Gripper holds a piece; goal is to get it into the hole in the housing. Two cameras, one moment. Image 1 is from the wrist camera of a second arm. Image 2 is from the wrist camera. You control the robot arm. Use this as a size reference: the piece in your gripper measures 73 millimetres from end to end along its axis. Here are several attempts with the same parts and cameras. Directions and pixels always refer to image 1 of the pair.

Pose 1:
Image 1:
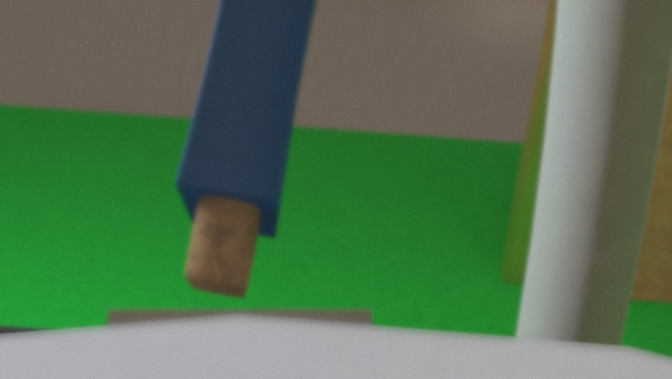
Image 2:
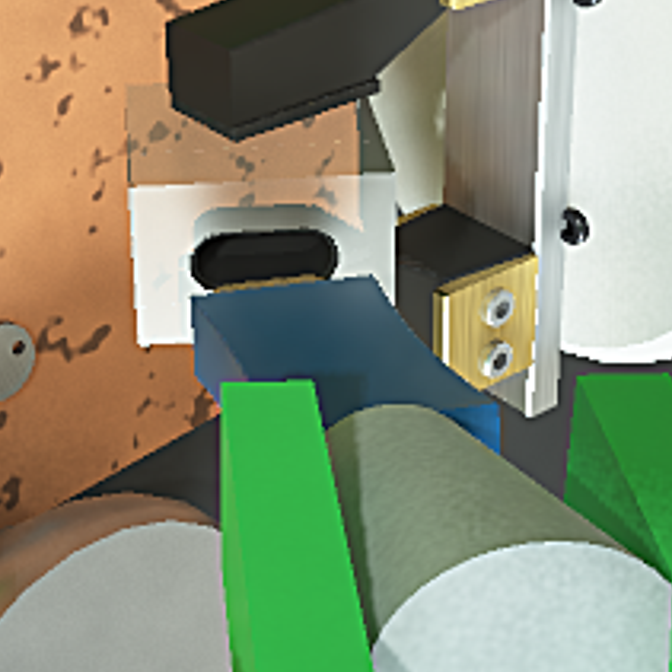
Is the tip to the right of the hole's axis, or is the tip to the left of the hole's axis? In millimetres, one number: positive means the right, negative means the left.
-2.2

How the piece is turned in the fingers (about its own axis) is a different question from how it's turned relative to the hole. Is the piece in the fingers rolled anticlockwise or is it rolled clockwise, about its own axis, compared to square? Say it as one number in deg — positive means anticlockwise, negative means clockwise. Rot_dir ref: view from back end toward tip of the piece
3

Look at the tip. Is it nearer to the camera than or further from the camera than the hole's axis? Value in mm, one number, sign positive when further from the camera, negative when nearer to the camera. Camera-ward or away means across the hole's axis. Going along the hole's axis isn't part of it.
0.1
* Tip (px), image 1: [216, 288]

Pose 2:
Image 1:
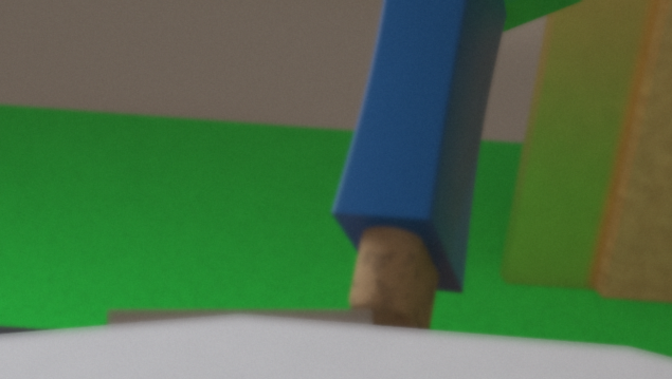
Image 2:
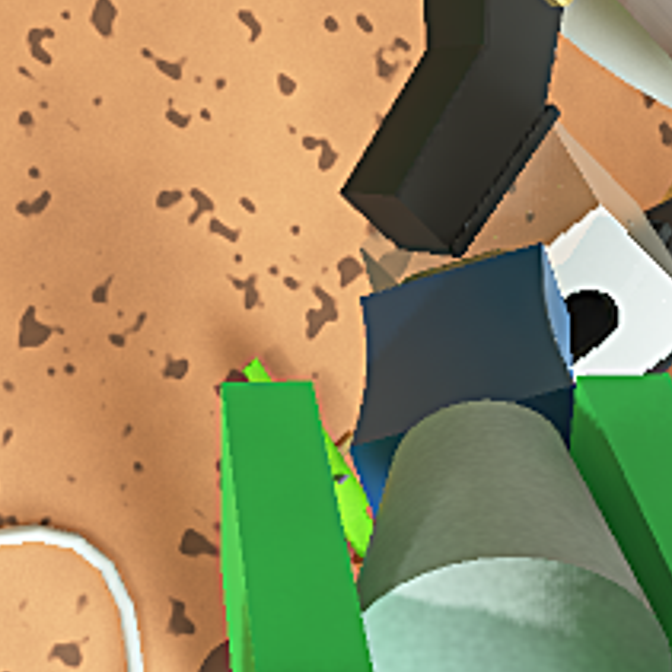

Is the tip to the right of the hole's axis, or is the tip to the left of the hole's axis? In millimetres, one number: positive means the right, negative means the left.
14.0

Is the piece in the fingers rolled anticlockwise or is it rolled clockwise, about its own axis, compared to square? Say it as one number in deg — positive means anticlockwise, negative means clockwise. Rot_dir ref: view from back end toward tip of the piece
20

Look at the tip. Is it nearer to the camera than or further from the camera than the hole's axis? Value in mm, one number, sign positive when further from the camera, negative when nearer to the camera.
3.1
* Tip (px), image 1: [389, 327]

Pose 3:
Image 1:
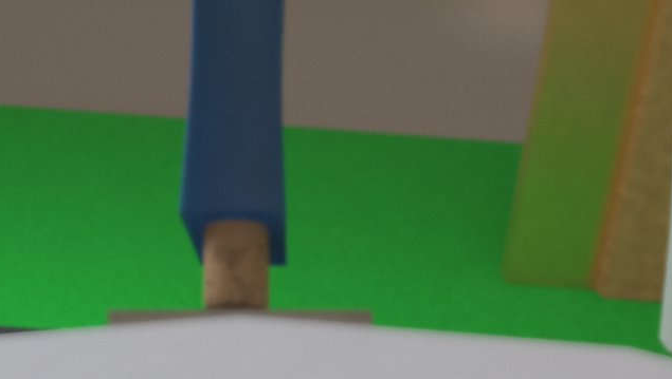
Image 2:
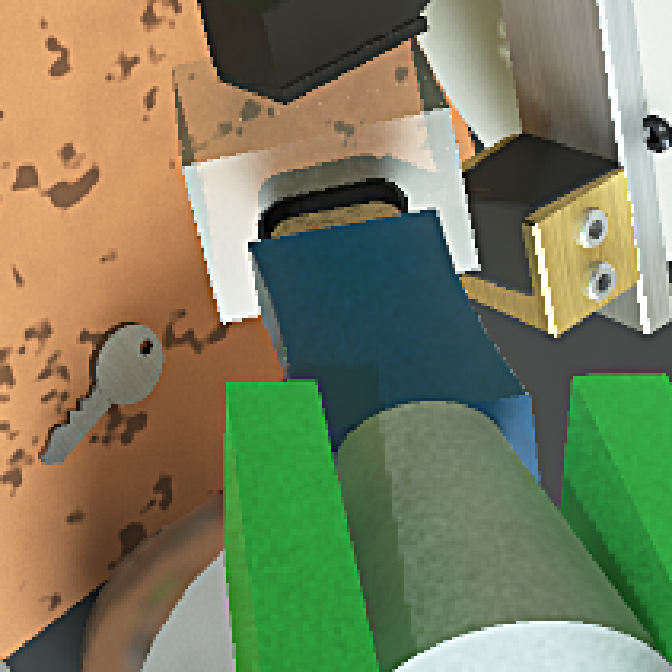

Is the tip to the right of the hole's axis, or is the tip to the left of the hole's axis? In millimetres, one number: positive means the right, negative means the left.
-0.2

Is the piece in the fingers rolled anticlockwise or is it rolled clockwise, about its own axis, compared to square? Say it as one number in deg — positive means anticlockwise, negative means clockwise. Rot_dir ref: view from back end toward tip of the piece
9

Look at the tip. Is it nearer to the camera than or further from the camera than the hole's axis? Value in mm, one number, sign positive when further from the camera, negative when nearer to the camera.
0.0
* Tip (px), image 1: [237, 316]

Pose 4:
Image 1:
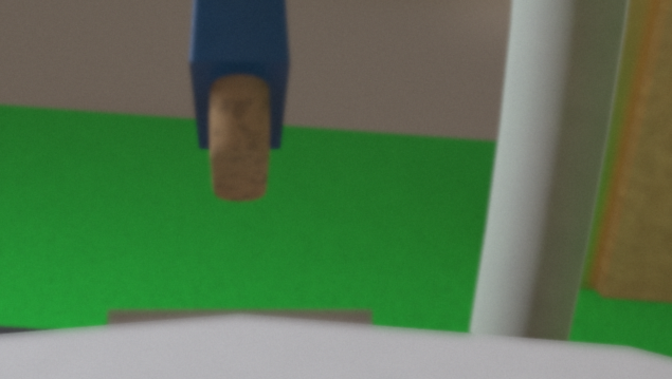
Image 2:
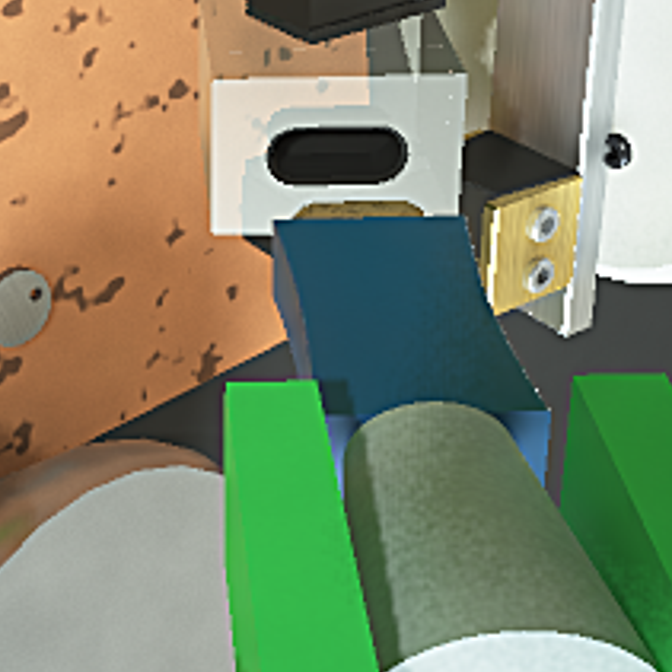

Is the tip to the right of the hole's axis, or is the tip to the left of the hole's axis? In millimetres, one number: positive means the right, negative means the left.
0.0

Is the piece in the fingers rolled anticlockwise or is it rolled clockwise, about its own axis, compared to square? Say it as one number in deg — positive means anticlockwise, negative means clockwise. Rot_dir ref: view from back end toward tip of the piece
0

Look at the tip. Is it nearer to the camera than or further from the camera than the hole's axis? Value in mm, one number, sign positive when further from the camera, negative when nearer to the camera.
0.0
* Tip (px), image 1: [239, 177]
